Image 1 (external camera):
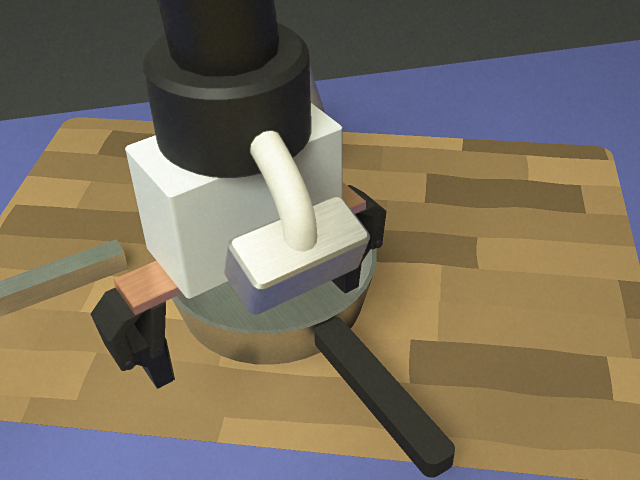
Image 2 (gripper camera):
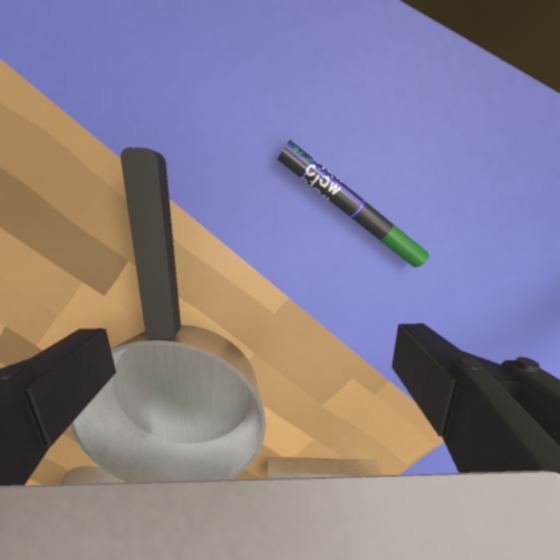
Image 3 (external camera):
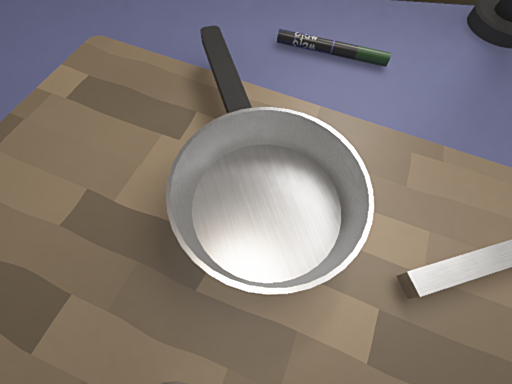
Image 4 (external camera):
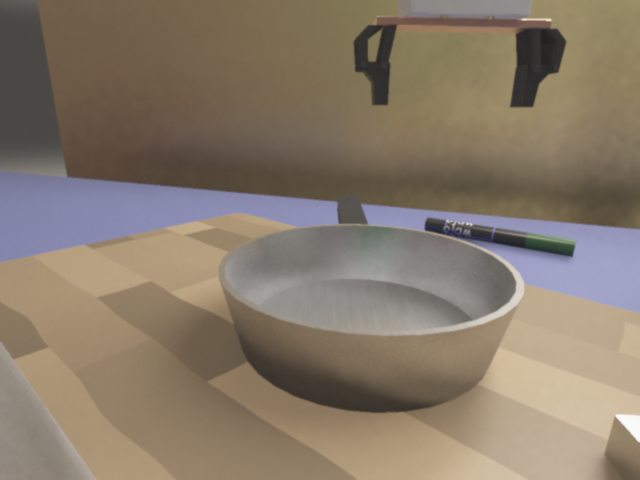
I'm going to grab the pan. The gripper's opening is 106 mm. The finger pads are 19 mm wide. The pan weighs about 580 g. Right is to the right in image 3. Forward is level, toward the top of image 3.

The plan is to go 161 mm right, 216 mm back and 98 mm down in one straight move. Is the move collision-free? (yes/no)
yes
